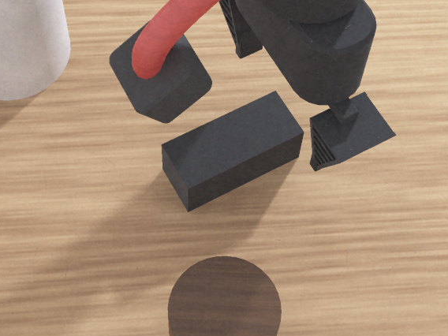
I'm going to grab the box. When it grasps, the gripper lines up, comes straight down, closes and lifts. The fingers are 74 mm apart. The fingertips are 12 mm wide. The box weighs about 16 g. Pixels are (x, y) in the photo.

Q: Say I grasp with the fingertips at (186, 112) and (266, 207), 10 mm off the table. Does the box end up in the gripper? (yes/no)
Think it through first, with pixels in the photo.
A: Way in: clear.
The fingers overlap it by 20 mm from their tips.
Width at the pads: 31 mm
Once gripped, the pads press on it about 5° from head-on.
Weight: about 16 g
Center of mass: (232, 151), 4 mm horizontally from the middle of where it's gripped
The pads can hold that.
Answer: yes
